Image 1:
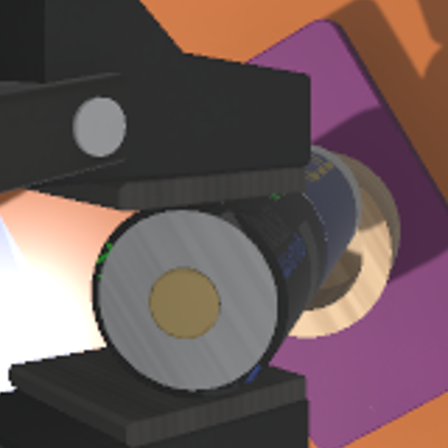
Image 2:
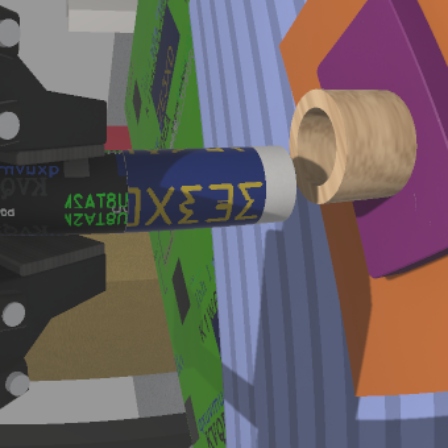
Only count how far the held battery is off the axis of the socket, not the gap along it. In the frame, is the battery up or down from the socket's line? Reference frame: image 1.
It's up from the line in the frame.
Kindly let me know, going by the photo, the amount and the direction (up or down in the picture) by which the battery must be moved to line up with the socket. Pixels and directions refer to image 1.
Down, 8.6 mm
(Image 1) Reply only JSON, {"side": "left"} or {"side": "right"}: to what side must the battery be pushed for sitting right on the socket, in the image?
{"side": "left"}
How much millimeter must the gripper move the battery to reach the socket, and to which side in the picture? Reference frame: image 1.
1.1 mm to the left
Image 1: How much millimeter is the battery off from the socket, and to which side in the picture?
1.1 mm to the right
